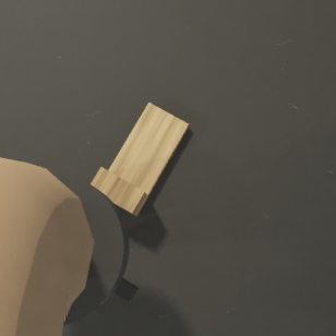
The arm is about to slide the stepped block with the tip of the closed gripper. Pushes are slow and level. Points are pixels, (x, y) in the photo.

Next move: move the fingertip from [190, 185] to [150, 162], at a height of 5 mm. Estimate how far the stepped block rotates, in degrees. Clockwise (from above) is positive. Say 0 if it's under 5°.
-20
